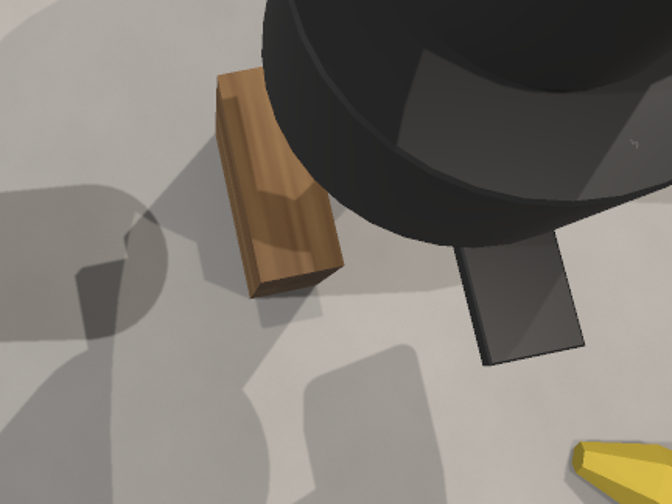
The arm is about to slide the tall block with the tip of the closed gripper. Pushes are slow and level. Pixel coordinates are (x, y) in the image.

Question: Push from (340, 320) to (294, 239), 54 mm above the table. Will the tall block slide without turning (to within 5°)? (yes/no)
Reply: yes
